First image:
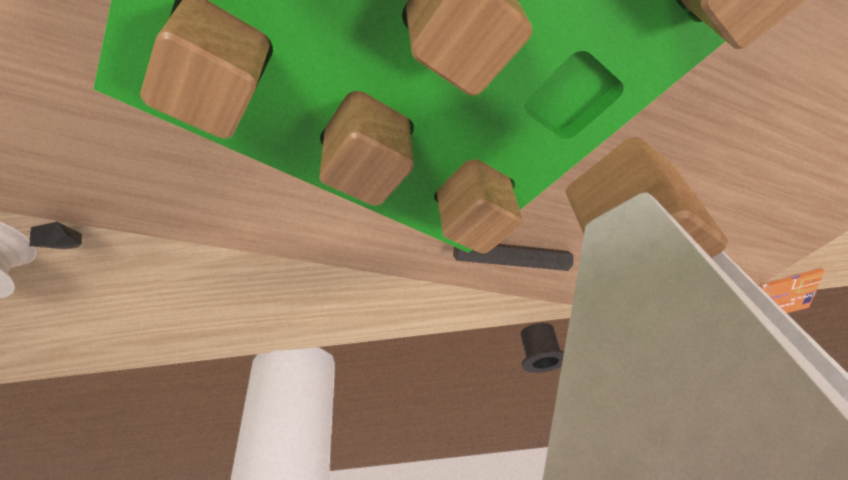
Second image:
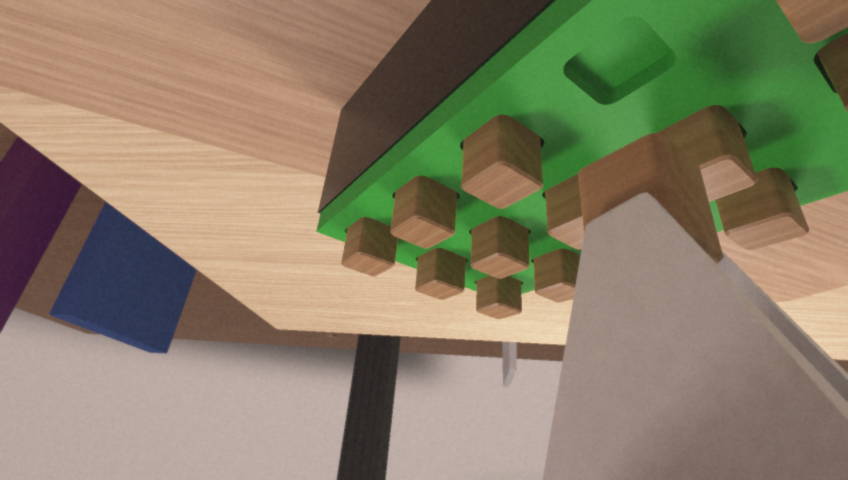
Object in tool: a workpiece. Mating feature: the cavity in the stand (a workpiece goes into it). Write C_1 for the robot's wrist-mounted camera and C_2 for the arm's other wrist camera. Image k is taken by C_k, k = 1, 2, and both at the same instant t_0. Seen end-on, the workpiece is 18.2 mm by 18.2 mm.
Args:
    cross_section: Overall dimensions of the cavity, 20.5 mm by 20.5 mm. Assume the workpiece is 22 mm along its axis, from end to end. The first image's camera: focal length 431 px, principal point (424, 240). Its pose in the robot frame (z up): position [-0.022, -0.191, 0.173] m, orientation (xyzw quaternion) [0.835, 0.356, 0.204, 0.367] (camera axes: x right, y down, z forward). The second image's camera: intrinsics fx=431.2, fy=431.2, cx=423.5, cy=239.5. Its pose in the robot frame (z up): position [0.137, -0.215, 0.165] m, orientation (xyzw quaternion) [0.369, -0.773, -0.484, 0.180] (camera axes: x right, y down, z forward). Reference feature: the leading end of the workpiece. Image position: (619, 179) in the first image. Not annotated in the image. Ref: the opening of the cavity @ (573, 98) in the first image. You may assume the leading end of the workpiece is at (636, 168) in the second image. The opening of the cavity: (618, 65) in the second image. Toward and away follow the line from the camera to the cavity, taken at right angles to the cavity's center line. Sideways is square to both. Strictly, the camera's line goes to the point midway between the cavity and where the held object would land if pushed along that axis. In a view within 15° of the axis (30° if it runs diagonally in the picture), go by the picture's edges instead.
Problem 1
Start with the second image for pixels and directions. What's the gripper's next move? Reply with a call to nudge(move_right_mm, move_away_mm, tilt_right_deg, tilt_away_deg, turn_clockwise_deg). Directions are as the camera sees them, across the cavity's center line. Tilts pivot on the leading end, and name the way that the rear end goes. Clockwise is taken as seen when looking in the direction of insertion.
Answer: nudge(0.2, 0.3, 0, 0, 0)

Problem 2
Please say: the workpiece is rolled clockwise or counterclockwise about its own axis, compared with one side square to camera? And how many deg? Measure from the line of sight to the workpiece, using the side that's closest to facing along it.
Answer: 25 degrees counterclockwise

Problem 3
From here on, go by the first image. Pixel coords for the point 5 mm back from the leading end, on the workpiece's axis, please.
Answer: (628, 195)

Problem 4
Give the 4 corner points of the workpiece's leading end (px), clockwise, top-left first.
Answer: (565, 188), (631, 135), (674, 170), (609, 215)

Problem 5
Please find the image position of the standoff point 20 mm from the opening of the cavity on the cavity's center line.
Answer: (599, 145)

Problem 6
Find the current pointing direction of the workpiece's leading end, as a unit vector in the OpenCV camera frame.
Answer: [-0.08, -0.76, 0.65]

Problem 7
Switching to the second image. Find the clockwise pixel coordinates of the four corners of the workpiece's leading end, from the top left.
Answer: (578, 170), (654, 130), (697, 167), (622, 199)

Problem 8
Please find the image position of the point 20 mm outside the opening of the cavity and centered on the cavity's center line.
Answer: (630, 127)

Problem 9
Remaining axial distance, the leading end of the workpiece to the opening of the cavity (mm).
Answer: 32 mm

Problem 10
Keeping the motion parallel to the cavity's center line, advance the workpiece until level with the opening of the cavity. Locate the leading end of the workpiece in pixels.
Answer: (617, 64)

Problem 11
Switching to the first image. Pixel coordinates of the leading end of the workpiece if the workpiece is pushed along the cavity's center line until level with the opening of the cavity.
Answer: (574, 99)
